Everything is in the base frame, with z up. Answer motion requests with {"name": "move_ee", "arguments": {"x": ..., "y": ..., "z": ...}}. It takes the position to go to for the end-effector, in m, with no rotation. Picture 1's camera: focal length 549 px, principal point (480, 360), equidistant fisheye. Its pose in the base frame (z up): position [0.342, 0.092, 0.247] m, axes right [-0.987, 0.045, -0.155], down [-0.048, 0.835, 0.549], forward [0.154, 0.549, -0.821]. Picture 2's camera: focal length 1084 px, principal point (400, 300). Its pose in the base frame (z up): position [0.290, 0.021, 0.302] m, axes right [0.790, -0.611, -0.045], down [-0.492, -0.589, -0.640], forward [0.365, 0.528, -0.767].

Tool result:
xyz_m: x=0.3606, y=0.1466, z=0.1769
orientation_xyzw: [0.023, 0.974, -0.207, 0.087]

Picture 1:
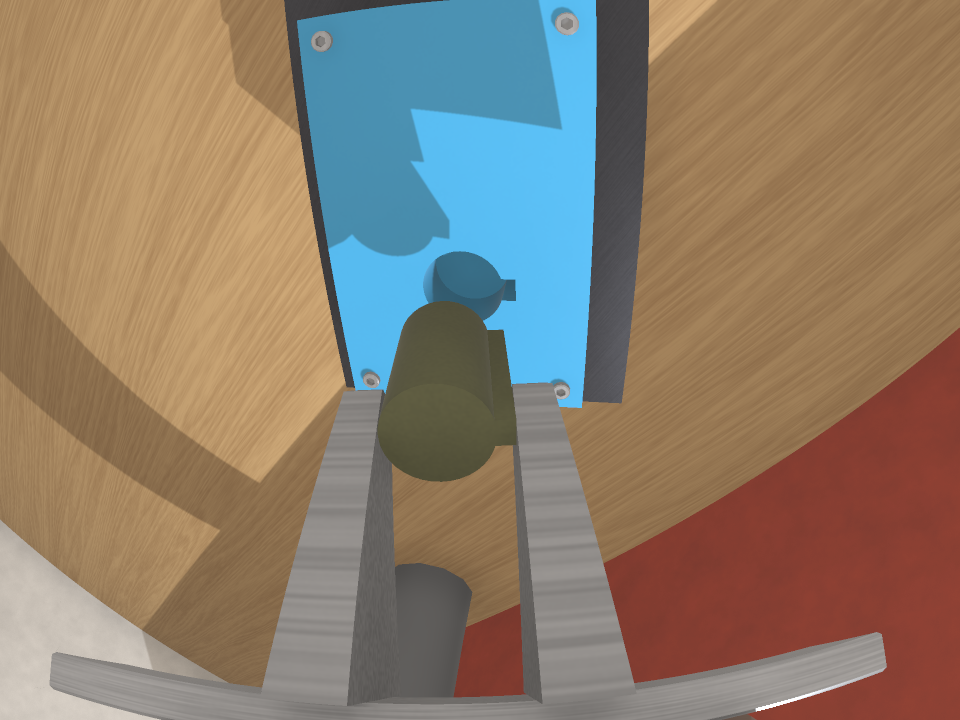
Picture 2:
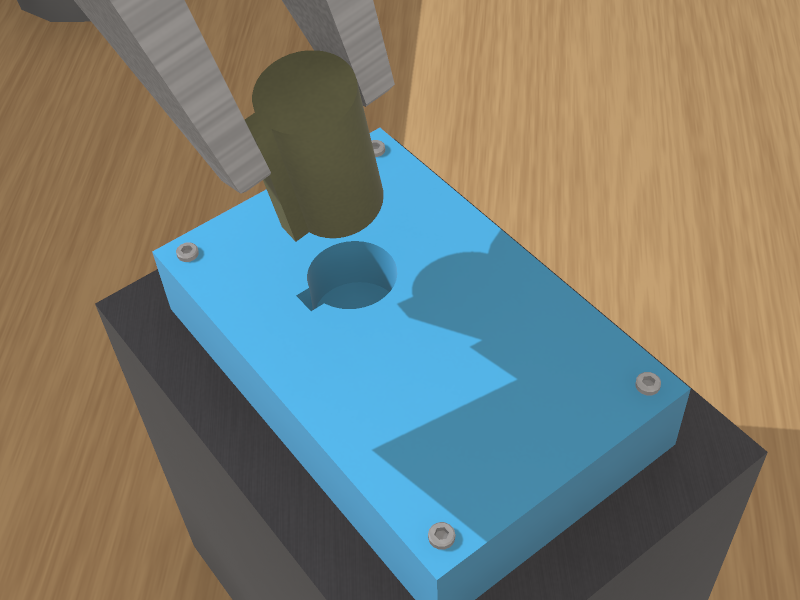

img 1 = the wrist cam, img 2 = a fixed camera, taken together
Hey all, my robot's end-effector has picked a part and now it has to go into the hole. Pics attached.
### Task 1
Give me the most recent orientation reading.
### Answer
[0.023, 0.974, -0.207, 0.087]

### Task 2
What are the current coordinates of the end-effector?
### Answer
x=0.3606, y=0.1466, z=0.1769

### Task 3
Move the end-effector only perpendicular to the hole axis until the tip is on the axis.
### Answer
{"name": "move_ee", "arguments": {"x": 0.3605, "y": 0.1445, "z": 0.1769}}
